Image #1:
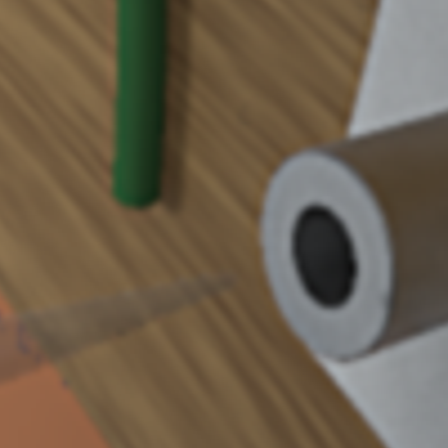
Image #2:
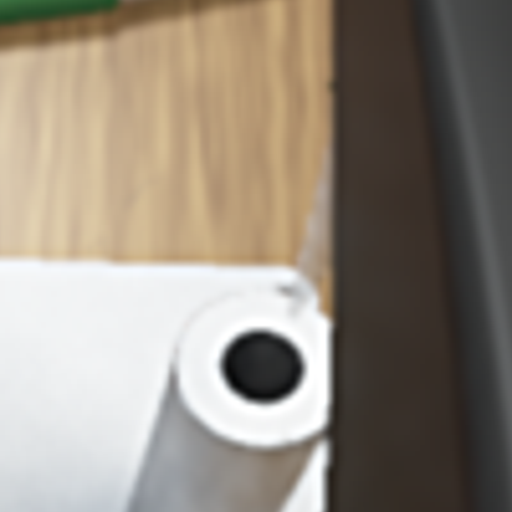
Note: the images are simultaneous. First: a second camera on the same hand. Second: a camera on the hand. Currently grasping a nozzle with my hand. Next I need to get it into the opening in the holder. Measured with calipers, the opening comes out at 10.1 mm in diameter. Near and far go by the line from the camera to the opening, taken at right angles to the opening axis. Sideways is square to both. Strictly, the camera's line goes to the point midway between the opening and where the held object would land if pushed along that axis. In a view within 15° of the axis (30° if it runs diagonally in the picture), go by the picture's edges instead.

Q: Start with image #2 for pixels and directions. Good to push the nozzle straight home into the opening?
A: Yes. It's lined up and straight, so push it straight in.
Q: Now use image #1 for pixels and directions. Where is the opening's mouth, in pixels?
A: (323, 257)
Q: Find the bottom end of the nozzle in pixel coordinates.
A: (232, 278)
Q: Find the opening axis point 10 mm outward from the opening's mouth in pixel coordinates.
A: (256, 278)
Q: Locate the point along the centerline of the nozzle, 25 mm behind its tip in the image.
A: (30, 341)
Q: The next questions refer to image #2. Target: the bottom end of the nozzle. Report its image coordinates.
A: (293, 313)
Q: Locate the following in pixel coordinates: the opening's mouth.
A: (262, 366)
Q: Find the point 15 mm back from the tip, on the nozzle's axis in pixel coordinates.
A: (321, 247)
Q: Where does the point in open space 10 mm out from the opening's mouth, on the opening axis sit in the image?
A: (278, 328)
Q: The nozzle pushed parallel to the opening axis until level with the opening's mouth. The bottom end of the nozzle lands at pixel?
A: (271, 366)
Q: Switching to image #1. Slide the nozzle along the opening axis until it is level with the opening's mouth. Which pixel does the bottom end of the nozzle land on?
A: (326, 248)
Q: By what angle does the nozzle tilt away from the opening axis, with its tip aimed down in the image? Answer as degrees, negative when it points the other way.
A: 0
